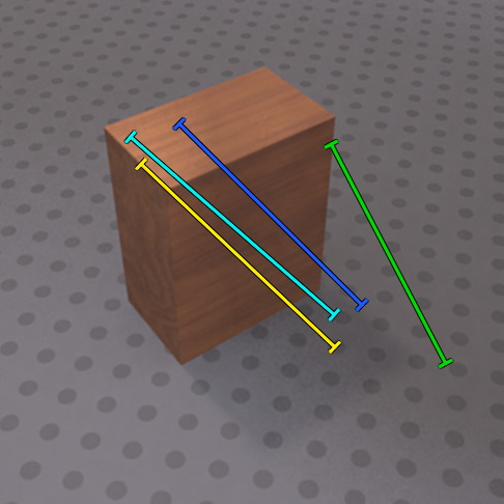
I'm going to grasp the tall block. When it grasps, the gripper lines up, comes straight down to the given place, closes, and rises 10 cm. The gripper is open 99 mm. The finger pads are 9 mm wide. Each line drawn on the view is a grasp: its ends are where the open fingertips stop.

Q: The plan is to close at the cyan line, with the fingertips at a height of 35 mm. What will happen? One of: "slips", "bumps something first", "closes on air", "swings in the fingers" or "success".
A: success
